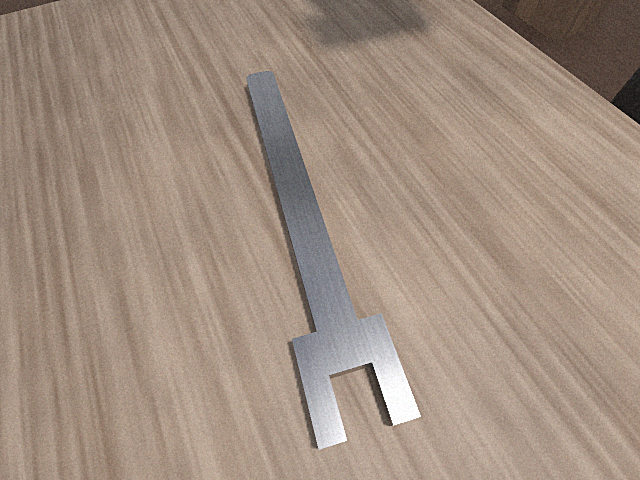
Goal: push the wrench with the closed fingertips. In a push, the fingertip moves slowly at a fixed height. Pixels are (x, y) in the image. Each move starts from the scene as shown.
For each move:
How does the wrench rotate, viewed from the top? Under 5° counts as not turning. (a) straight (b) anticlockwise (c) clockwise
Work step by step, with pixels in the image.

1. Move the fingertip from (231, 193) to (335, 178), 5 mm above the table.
Center of mass: (304, 223)
Looking along the push, its line passes 25 mm left of the center of mass.
Pushing on the left turns it clockwise.
Answer: c

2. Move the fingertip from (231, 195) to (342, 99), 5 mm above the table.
Center of mass: (304, 223)
Looking along the push, its line passes 40 mm left of the center of mass.
Pushing on the left turns it clockwise.
Answer: c

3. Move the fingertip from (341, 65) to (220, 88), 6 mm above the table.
Center of mass: (304, 223)
Looking along the push, its line passes 109 mm right of the center of mass.
Pushing on the right turns it counterclockwise.
Answer: b

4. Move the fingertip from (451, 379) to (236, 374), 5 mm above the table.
Center of mass: (304, 223)
Looking along the push, its line passes 70 mm left of the center of mass.
Pushing on the left turns it clockwise.
Answer: c

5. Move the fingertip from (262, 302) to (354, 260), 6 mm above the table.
Center of mass: (304, 223)
Looking along the push, its line passes 29 mm right of the center of mass.
Pushing on the right turns it counterclockwise.
Answer: b

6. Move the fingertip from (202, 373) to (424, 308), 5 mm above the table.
Center of mass: (304, 223)
Looking along the push, its line passes 56 mm right of the center of mass.
Pushing on the right turns it counterclockwise.
Answer: b
